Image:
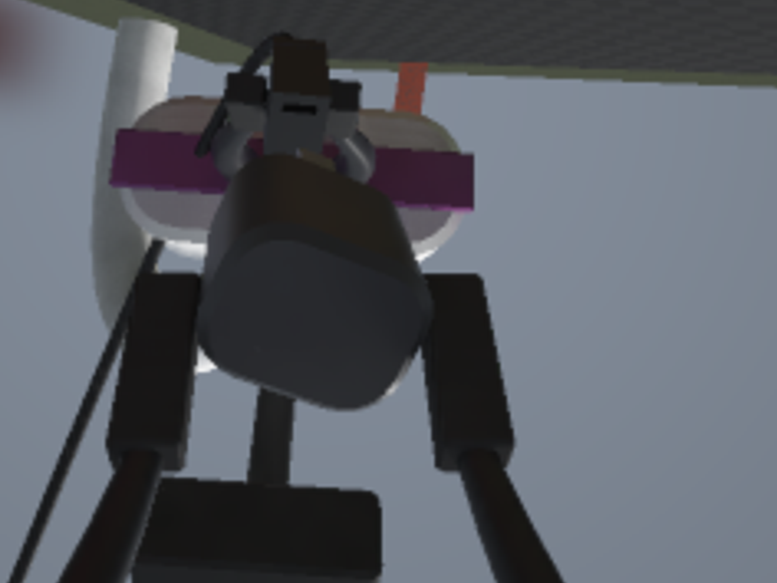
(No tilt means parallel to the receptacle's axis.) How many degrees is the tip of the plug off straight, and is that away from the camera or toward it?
16°, away from the camera
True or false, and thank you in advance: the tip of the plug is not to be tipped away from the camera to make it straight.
True
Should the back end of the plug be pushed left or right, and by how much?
Left, 2°
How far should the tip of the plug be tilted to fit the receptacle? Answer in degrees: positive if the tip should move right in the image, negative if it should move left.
+2°
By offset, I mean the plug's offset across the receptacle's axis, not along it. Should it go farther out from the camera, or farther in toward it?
Farther out from the camera, 3 mm.
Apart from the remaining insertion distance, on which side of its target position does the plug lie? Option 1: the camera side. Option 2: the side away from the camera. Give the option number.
1
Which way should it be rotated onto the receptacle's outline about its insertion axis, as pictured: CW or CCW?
CCW
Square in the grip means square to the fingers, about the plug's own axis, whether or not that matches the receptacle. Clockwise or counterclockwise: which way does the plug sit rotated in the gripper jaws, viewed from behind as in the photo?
Clockwise
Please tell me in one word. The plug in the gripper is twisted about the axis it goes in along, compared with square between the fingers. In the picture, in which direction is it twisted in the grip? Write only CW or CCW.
CW
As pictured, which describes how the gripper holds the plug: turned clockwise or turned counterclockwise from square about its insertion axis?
It's held turned clockwise from square.
